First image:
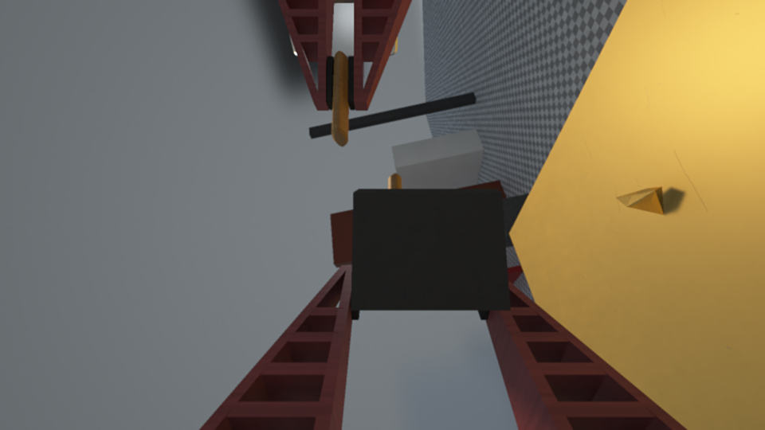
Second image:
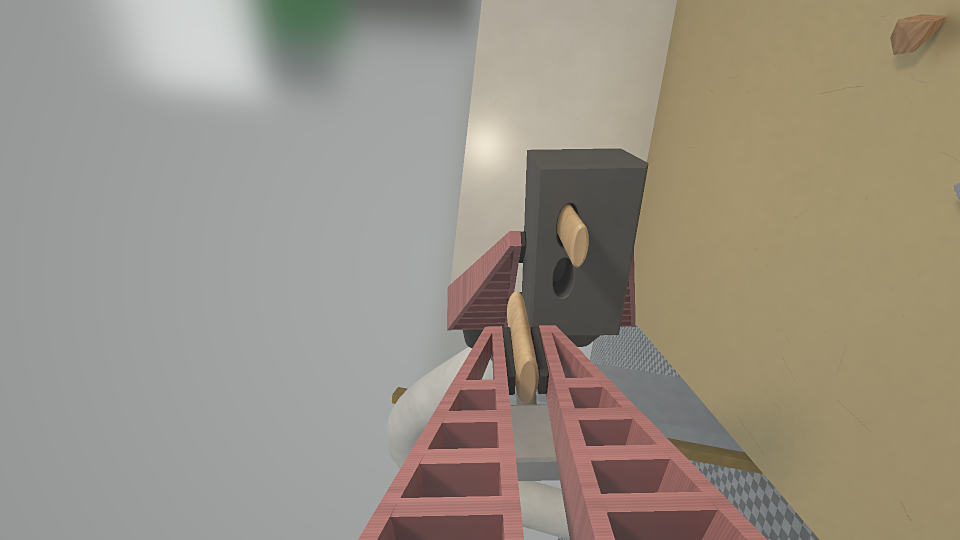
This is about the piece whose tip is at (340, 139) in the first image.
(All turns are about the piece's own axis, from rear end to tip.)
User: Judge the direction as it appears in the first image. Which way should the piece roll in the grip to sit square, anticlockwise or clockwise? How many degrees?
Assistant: 0 deg
